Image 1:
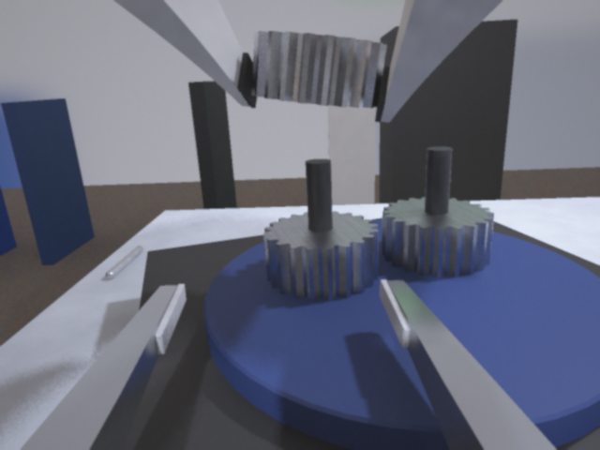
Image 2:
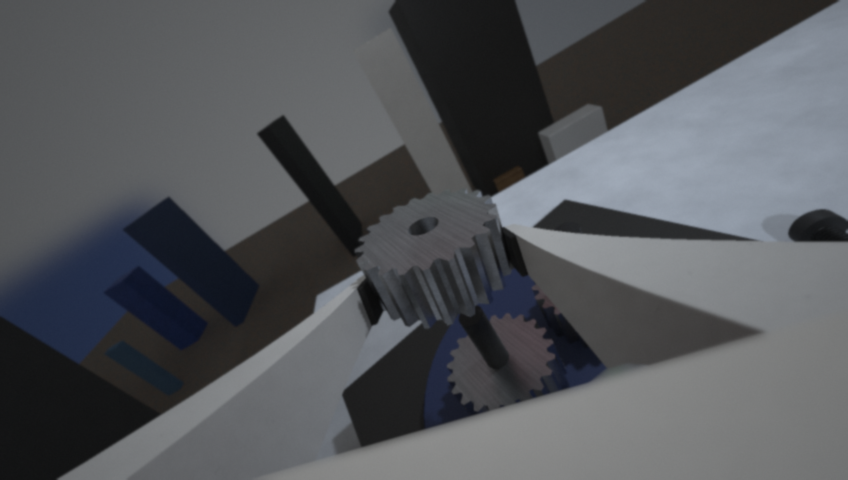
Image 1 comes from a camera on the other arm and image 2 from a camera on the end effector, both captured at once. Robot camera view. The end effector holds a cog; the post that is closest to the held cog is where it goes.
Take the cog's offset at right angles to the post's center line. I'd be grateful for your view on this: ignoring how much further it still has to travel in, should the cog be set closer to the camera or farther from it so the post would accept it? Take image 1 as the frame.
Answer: farther

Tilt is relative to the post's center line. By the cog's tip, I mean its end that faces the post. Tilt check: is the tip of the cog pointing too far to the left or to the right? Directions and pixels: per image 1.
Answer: left

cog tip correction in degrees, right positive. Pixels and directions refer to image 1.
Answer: 8
